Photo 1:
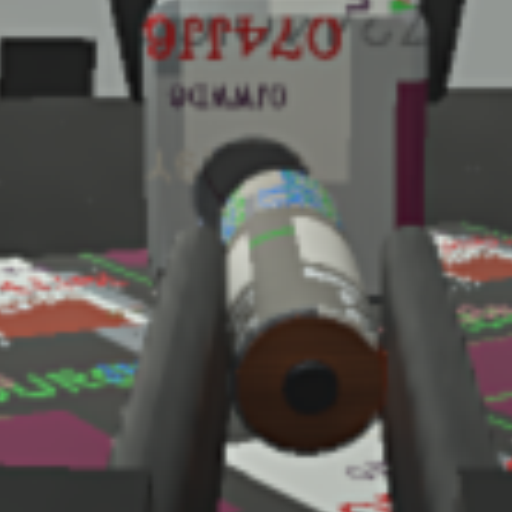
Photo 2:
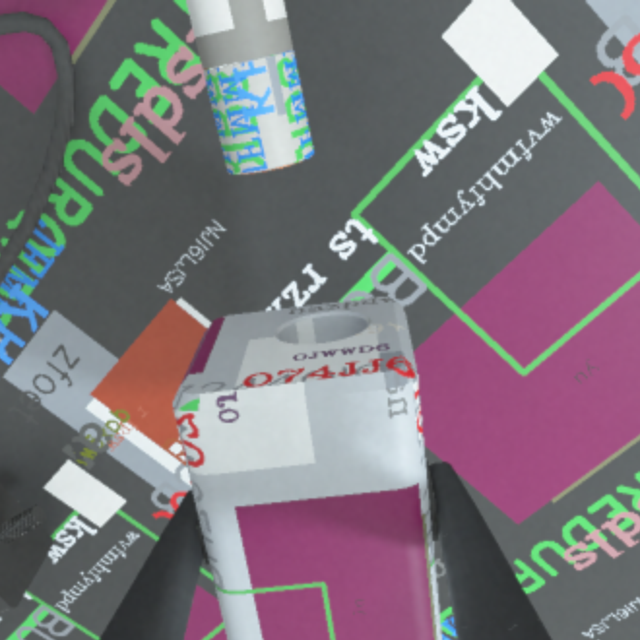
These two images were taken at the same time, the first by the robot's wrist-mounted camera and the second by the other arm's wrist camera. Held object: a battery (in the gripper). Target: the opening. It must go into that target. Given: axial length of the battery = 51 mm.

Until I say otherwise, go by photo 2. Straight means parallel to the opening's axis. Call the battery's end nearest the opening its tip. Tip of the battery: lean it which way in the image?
Left
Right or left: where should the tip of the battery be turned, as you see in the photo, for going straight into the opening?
left
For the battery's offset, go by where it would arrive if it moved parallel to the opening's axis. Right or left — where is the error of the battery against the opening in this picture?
Left
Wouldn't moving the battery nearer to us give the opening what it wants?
No
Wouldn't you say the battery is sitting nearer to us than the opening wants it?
Yes
